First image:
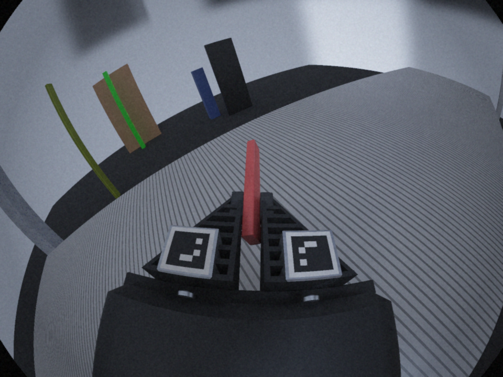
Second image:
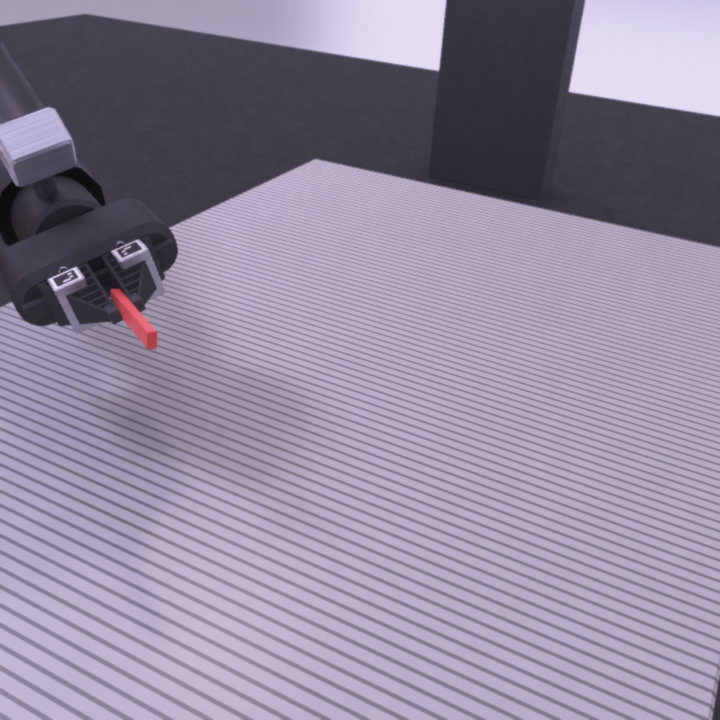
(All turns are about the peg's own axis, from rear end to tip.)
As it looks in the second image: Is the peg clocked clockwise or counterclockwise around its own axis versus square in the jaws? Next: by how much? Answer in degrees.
23° clockwise

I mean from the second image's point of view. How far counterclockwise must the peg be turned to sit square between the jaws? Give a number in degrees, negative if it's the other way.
23

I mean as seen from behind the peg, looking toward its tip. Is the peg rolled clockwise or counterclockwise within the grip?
counterclockwise
